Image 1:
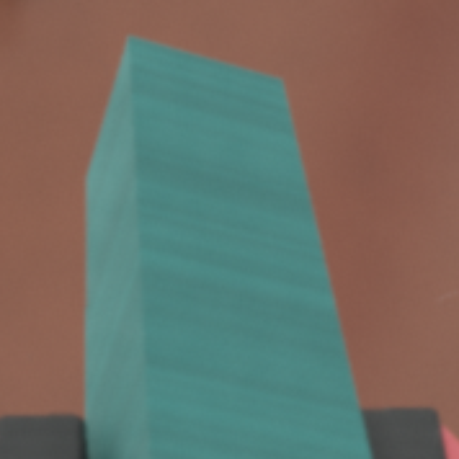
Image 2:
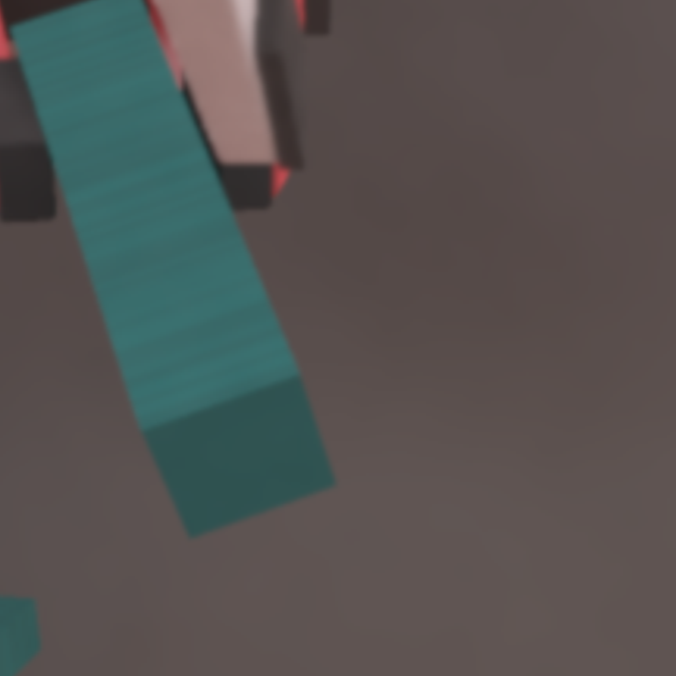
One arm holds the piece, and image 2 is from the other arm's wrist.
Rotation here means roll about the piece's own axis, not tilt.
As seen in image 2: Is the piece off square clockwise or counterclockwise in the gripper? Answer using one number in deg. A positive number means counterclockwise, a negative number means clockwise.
18
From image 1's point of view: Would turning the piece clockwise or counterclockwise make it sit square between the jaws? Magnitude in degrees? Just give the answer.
Counterclockwise, 18°
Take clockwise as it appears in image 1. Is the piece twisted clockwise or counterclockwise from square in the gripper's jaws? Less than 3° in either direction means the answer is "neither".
Clockwise
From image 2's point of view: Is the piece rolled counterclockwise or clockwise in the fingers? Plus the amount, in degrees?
Counterclockwise, 18°
